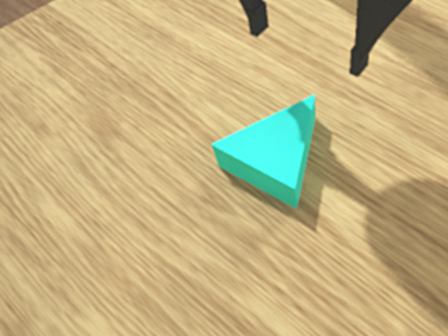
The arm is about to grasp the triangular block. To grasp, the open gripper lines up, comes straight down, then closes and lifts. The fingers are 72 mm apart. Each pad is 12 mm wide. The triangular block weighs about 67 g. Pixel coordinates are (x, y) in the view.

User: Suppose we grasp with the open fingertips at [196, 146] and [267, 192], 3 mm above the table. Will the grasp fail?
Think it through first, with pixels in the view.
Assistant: Way in: a finger hits the triangular block at [272, 177].
Answer: Yes.
